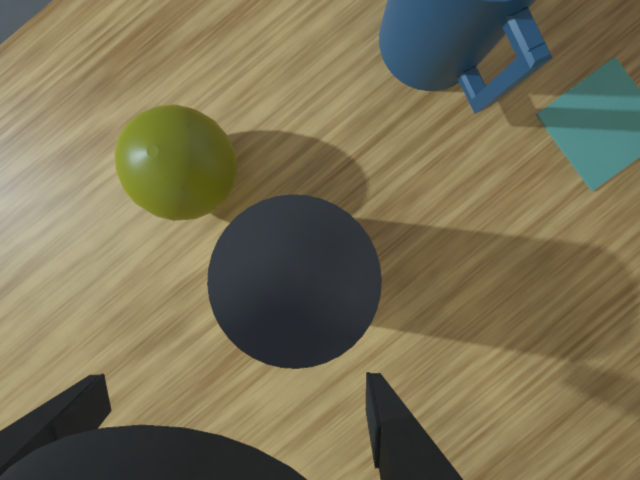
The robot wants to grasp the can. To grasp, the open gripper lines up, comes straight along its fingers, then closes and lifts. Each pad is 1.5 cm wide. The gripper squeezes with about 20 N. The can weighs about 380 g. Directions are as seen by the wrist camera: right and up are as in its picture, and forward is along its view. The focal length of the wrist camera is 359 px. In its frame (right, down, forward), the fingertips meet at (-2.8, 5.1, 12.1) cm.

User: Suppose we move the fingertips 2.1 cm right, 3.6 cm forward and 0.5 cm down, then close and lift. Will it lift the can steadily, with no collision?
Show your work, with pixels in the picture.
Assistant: Open fingertips: (205, 367) and (403, 366)
Their height above the table: 10.5 cm
Way in: clear.
The fingers overlap it by 0.5 cm from their tips.
They meet a corner or a slope.
That's too steep for friction to hold.
Answer: No.
